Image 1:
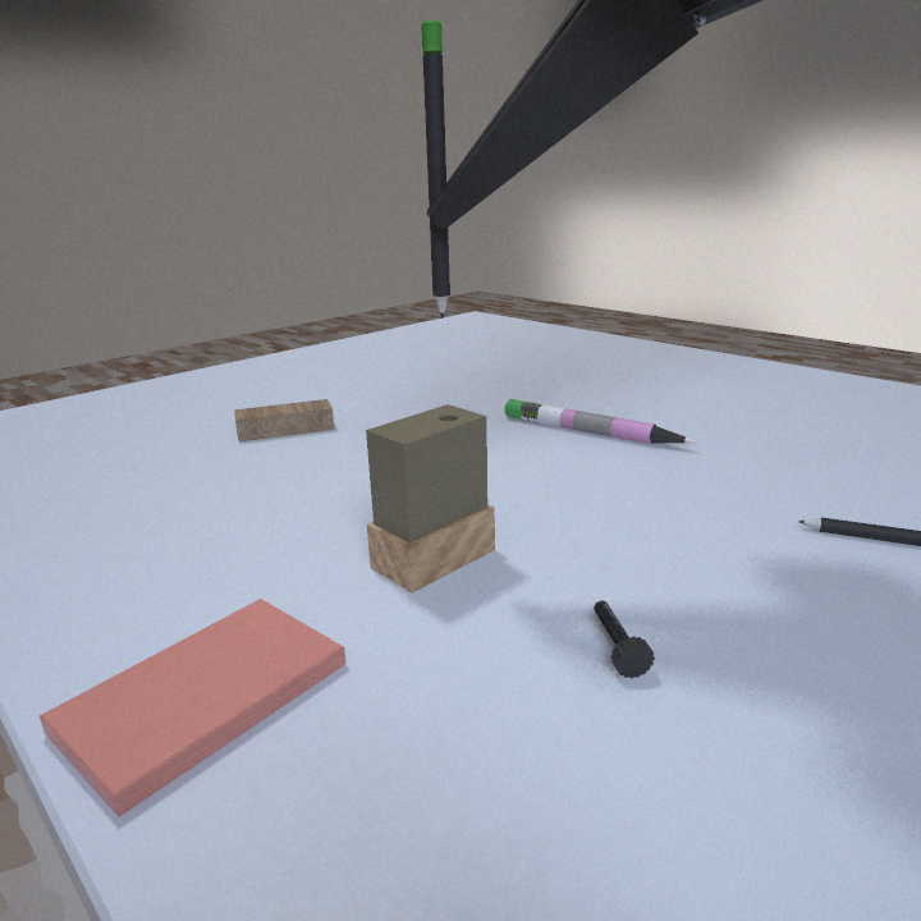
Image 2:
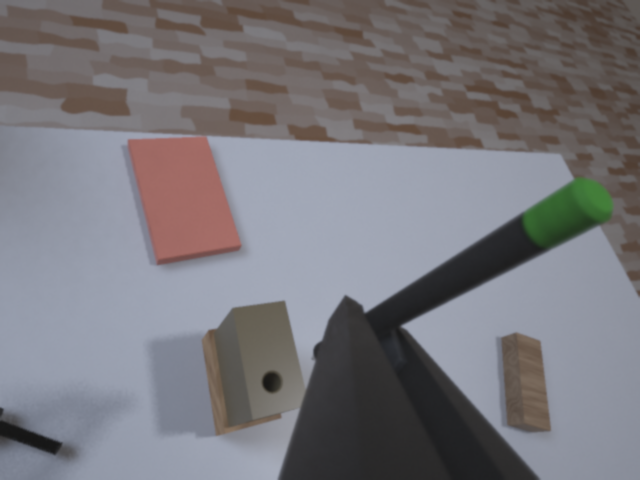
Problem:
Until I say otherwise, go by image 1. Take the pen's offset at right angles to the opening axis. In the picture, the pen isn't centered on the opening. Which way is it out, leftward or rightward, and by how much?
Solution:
Leftward, 1 mm

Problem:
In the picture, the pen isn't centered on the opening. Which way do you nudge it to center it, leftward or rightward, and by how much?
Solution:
Rightward, 1 mm

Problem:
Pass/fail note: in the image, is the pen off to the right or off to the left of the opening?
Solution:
Off to the left
